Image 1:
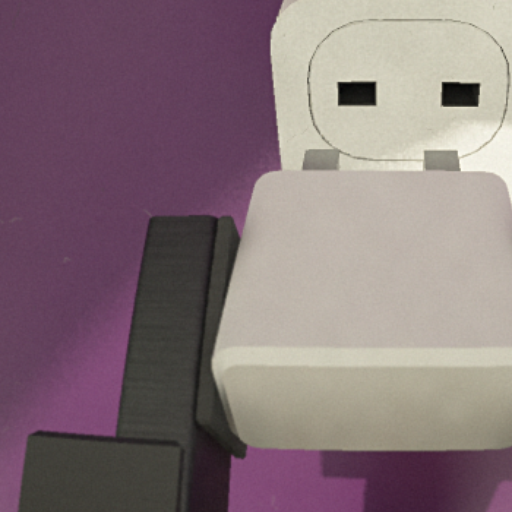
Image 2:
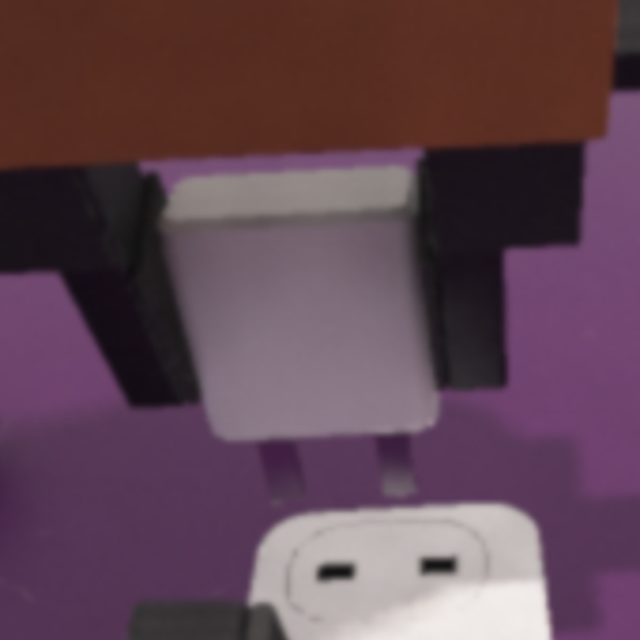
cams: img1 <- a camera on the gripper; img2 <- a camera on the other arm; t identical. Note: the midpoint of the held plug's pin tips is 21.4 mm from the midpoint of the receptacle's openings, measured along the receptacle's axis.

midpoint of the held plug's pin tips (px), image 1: (381, 156)
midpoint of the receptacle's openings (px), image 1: (408, 93)
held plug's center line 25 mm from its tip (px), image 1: (380, 242)
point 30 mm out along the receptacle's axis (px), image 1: (414, 172)
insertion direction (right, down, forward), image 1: [0.00, -0.67, 0.75]
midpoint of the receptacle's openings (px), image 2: (387, 568)
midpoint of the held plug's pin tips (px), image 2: (344, 493)
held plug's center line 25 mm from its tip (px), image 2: (323, 378)
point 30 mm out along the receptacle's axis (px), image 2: (369, 447)
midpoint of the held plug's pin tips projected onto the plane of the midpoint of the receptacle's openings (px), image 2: (359, 577)
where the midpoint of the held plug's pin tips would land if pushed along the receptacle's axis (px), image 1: (381, 103)
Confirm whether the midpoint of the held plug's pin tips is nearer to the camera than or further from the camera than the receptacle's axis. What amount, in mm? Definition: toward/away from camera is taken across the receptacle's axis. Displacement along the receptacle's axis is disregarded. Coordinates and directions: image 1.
2.0 mm further
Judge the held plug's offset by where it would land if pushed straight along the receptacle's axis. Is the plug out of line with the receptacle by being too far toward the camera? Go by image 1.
No
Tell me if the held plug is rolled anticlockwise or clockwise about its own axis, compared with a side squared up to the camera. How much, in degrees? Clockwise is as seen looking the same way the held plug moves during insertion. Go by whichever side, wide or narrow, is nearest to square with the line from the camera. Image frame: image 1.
0.2° anticlockwise
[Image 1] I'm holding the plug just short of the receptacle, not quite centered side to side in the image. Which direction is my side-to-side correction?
Rightward.
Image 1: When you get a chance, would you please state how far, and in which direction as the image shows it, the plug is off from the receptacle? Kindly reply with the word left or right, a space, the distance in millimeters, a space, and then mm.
left 6.0 mm
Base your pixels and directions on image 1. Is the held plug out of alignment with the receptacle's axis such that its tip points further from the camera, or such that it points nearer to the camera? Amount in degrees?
0.0°
